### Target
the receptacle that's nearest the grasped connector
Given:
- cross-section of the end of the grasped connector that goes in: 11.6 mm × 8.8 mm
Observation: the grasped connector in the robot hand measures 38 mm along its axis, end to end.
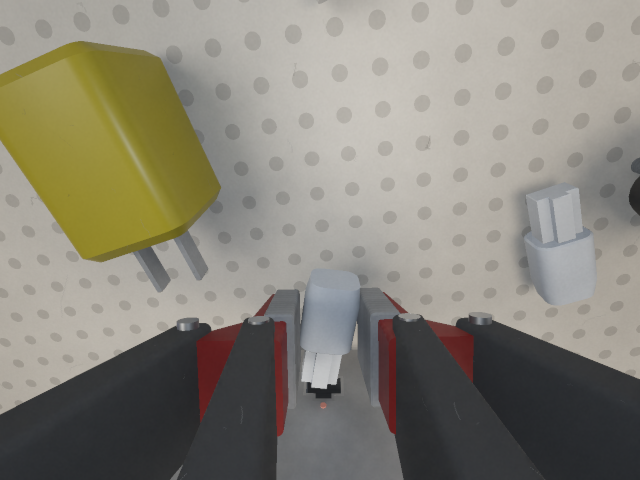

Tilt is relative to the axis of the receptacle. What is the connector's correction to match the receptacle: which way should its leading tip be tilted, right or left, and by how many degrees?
Right, 9 degrees
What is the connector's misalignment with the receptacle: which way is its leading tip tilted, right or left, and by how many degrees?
Left, 9 degrees
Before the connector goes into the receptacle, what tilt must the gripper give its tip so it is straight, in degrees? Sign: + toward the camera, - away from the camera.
-3°
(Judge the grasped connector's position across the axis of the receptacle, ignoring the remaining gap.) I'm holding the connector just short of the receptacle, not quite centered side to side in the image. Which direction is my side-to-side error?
Leftward.
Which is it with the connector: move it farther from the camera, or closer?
Move it farther from the camera, 1 mm.
